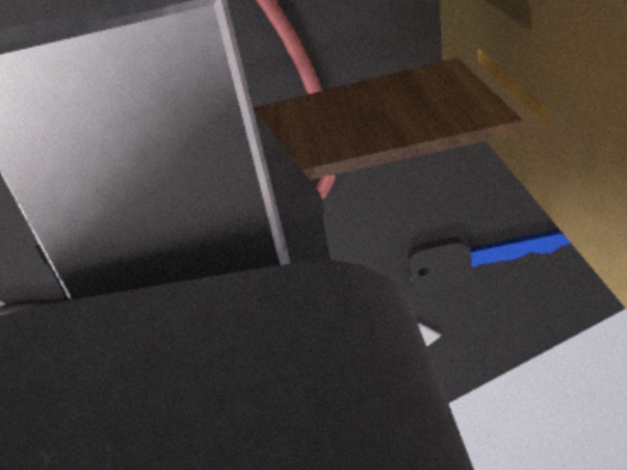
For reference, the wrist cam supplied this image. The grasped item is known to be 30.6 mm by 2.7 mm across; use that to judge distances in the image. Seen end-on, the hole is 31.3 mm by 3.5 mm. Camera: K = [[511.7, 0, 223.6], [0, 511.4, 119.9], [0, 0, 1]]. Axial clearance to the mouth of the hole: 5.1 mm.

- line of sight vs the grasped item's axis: 71.1 deg
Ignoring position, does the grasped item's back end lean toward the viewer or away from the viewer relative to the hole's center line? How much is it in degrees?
1.2 deg away
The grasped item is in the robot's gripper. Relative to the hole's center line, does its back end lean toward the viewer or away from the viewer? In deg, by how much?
1.2 deg away
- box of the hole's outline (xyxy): [477, 47, 550, 125]
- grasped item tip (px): (487, 90)
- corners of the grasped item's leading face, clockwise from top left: (458, 56), (523, 119), (524, 132), (459, 67)
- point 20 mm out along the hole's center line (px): (412, 101)
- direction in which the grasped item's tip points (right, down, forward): [0.96, -0.24, -0.14]
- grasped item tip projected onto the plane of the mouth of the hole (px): (512, 85)
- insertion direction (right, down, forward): [0.97, -0.20, -0.13]
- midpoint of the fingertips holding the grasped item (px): (234, 139)
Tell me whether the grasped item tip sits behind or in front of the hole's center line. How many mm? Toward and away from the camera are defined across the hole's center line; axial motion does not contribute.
1.3 mm in front
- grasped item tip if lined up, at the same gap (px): (484, 87)
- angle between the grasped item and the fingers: 90.0 deg
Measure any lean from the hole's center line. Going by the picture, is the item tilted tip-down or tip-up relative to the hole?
tip-up
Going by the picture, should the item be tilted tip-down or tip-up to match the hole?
tip-down
